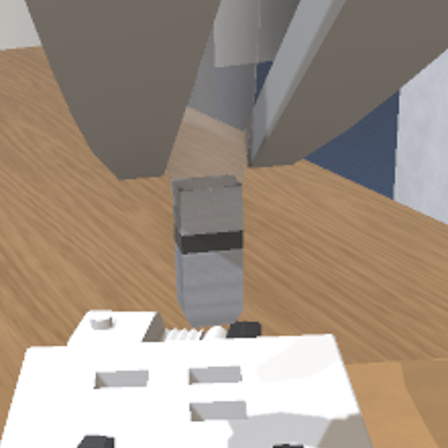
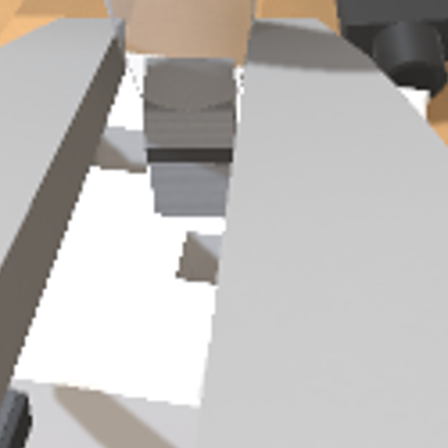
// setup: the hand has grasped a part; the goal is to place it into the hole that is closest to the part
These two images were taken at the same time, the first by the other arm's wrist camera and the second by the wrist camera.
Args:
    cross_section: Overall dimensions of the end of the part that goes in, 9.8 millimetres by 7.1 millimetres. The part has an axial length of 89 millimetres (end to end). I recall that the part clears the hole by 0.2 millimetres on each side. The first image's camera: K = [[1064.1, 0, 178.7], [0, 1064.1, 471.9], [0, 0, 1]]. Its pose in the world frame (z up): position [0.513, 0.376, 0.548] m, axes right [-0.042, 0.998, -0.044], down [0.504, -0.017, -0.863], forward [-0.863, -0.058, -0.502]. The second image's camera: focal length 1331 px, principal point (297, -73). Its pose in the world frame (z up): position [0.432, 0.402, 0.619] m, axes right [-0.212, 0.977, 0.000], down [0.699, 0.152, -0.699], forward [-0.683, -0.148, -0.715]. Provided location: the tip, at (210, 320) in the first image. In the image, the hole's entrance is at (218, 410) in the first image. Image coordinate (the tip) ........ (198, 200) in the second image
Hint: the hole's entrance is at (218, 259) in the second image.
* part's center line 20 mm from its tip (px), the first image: (207, 200)
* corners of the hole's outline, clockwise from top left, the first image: (189, 402), (245, 400), (248, 419), (190, 421)
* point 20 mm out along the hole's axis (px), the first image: (215, 304)
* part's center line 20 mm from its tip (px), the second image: (189, 99)
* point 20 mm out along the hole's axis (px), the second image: (211, 173)
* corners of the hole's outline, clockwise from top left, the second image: (186, 230), (260, 240), (250, 290), (174, 279)
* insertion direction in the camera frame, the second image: [0.00, 0.70, 0.71]
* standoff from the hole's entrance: 18.4 mm
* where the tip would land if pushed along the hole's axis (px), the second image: (206, 278)
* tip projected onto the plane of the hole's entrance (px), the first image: (213, 418)

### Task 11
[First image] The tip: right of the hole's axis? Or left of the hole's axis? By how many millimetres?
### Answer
0.9 mm left

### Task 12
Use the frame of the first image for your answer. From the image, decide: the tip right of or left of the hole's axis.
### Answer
left

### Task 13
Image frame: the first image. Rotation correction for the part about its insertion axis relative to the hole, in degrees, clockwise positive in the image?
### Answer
+9

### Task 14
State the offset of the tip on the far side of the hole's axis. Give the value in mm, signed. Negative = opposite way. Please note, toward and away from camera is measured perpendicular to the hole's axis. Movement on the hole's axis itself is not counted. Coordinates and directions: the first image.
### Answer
-2.9
